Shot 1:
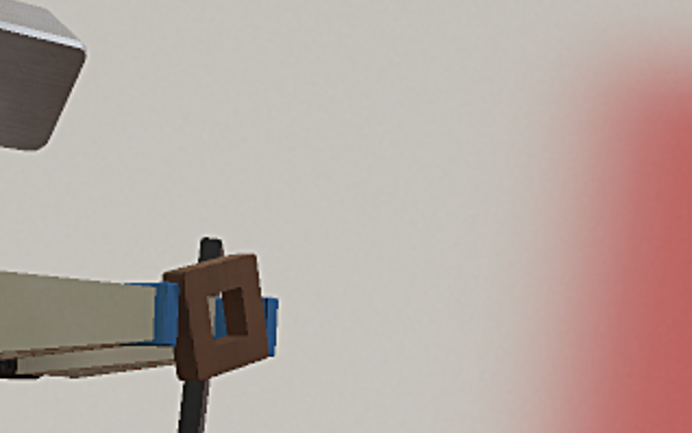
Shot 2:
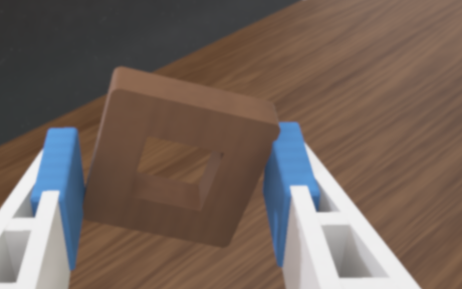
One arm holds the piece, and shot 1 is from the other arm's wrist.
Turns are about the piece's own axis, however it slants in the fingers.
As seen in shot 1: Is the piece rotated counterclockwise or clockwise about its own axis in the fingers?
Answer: counterclockwise
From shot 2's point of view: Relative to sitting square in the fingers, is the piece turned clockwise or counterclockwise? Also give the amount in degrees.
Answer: 17° clockwise
